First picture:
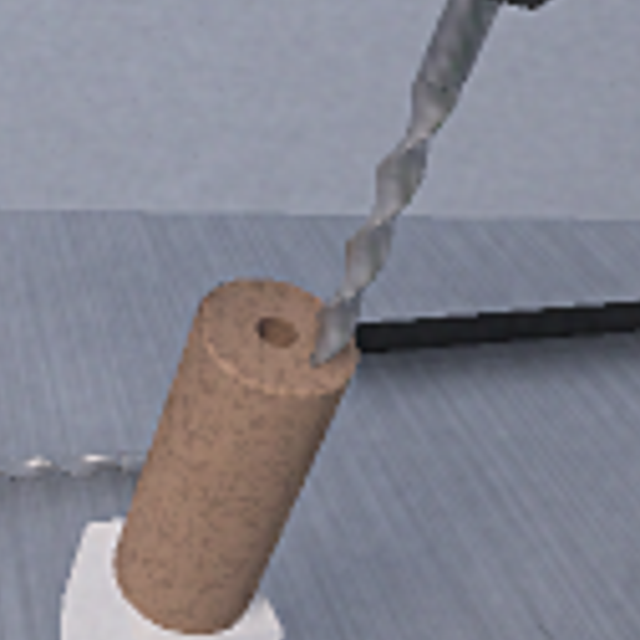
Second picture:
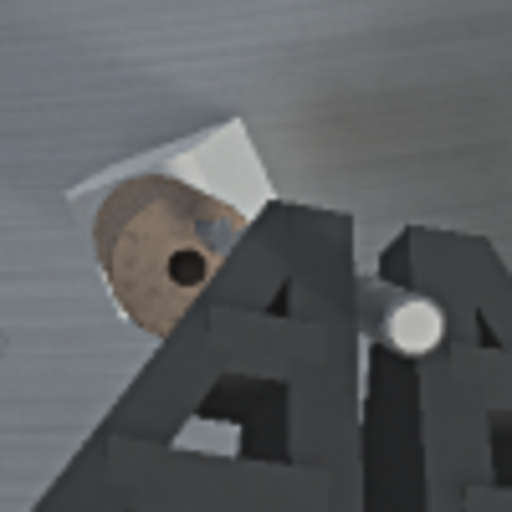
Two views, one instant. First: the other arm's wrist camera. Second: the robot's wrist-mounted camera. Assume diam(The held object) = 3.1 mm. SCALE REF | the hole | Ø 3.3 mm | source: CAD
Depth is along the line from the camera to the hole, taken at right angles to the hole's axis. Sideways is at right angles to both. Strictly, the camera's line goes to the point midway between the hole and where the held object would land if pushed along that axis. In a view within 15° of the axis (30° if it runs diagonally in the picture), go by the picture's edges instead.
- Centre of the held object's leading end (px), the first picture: x=320, y=355
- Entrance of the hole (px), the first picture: x=277, y=332
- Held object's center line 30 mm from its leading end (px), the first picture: x=449, y=59
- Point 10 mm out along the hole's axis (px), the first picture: x=314, y=238
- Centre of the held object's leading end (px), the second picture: x=211, y=230
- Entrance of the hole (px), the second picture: x=187, y=268
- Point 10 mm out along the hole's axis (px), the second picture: x=201, y=282
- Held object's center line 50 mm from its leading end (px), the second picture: x=402, y=321
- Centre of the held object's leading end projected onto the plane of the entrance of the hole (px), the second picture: x=211, y=230
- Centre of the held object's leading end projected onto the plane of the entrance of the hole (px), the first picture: x=319, y=357

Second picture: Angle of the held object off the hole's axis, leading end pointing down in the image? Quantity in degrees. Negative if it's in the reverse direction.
-0.7

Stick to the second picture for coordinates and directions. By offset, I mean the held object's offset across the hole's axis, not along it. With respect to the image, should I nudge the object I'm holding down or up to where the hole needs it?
down

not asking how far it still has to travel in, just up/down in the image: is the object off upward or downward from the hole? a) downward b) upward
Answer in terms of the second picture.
b

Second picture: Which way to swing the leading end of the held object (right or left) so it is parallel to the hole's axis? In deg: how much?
Right, 4.0°

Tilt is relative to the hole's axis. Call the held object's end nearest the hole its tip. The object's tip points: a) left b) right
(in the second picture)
a

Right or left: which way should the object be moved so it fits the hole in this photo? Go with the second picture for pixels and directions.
left

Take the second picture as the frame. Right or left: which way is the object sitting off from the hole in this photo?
right
